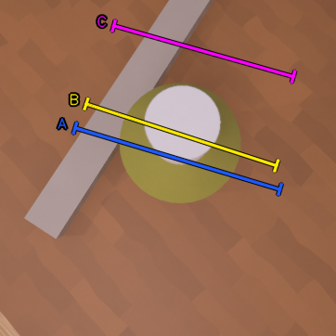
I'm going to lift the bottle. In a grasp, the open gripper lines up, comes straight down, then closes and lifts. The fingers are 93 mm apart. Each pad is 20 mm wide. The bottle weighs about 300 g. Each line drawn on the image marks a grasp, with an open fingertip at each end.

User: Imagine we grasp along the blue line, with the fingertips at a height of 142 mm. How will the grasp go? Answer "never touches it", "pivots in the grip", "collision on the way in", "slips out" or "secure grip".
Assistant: secure grip
